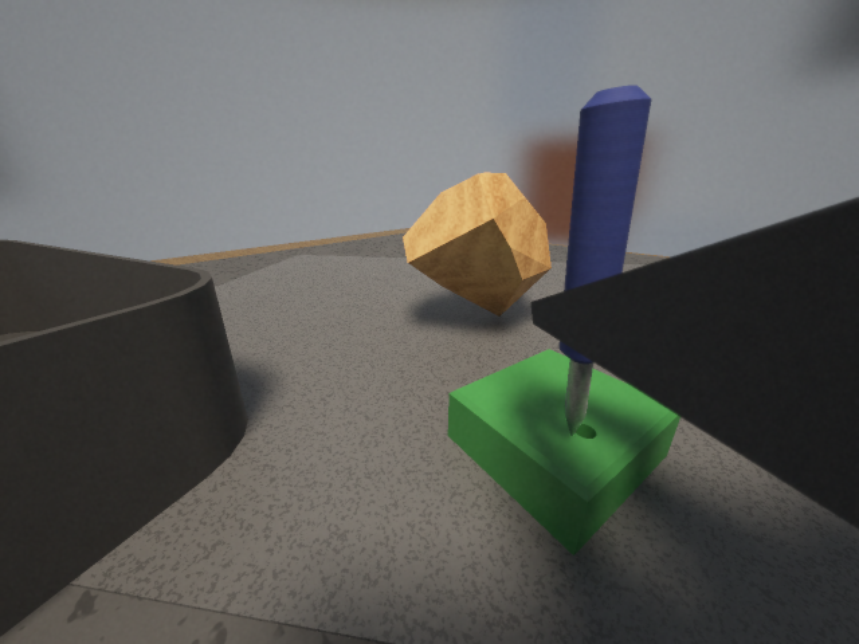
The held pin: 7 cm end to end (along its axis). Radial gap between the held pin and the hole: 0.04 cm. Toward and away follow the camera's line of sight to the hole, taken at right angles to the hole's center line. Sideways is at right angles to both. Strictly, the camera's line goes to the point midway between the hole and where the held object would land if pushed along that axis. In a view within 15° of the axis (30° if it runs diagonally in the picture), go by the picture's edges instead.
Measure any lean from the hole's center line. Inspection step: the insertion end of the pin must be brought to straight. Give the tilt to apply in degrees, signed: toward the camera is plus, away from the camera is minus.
6°

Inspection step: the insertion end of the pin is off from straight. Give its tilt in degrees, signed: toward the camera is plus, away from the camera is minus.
-6°

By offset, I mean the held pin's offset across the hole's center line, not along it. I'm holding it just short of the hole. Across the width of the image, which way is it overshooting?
To the left.

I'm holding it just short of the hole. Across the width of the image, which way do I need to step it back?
To the right.

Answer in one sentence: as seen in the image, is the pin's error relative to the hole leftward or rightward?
Its error is leftward.

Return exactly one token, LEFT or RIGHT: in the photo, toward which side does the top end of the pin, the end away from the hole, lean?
LEFT

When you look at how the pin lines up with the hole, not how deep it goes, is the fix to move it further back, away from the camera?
Yes

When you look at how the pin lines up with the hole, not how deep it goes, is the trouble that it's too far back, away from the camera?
No

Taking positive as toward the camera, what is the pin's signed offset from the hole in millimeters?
+5 mm
